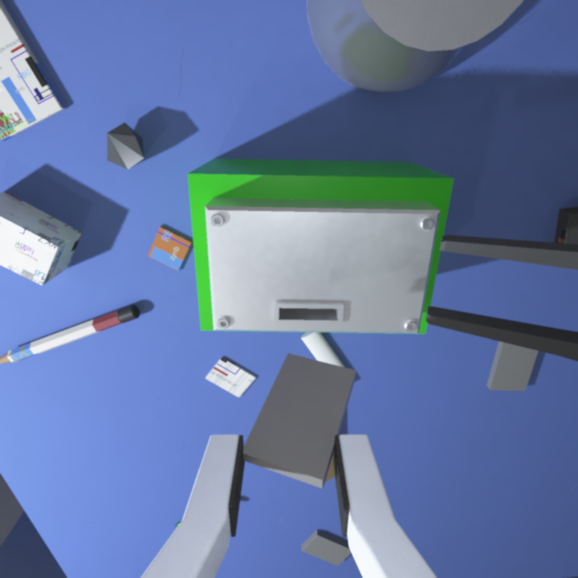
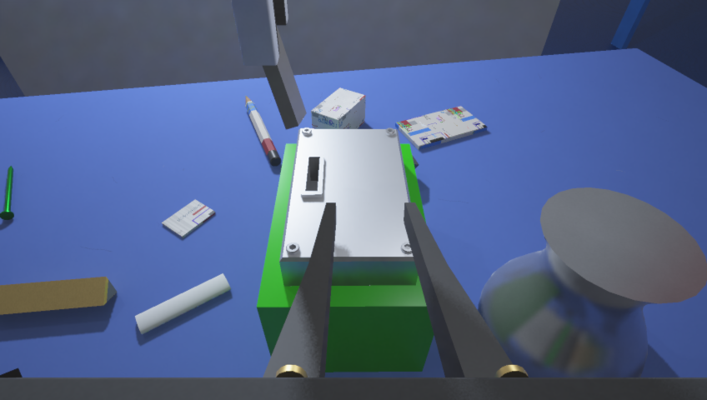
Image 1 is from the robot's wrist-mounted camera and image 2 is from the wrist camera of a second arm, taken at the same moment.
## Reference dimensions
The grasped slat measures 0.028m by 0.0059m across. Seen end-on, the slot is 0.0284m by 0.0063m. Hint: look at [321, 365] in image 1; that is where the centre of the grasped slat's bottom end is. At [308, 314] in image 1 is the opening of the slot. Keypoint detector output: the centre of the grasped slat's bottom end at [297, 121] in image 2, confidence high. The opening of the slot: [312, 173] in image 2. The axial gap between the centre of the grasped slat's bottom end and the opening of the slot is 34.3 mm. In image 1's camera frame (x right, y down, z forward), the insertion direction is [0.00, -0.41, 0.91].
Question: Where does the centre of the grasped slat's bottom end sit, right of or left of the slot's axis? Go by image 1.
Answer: Right

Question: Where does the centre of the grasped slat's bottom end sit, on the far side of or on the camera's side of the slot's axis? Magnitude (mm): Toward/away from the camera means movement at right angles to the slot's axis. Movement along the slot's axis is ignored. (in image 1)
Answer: Far side, 6 mm

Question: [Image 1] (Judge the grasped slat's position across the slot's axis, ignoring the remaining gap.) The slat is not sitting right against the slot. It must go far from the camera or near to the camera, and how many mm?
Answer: Near to the camera, by 6 mm.

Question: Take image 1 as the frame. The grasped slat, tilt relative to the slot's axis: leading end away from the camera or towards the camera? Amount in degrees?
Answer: Towards, 15°

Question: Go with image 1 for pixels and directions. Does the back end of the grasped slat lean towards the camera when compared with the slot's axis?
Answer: No

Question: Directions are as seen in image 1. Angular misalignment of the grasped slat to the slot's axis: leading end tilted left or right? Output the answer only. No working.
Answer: Right
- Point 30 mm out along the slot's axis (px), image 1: [312, 348]
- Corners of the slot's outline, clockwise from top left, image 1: [278, 308], [338, 308], [338, 320], [278, 319]
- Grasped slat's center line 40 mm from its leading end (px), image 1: [285, 458]
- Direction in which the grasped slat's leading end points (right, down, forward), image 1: [0.35, -0.62, 0.70]
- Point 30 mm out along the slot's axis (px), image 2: [309, 124]
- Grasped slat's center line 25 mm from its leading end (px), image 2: [277, 66]
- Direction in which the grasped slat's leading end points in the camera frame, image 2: [0.29, 0.88, 0.37]
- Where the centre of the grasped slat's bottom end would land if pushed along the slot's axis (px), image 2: [302, 177]
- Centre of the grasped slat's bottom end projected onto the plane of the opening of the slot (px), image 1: [315, 324]

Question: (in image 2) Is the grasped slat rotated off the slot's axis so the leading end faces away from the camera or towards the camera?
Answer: Towards

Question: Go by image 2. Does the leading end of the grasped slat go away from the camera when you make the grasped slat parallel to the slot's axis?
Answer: Yes
